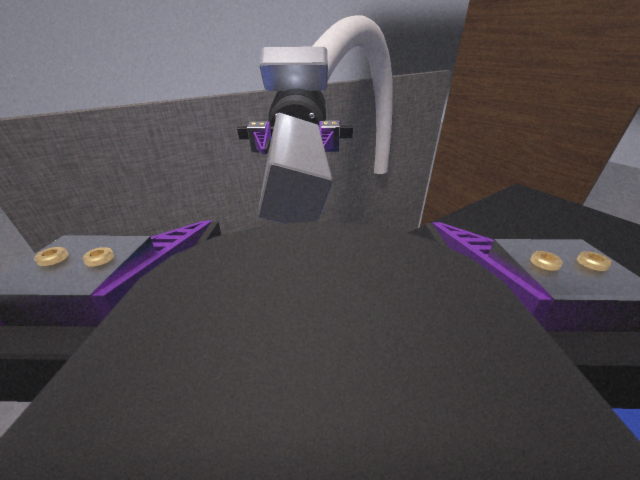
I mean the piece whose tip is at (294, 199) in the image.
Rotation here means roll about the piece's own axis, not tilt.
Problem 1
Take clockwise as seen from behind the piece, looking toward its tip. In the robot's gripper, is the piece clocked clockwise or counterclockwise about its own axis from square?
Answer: Counterclockwise
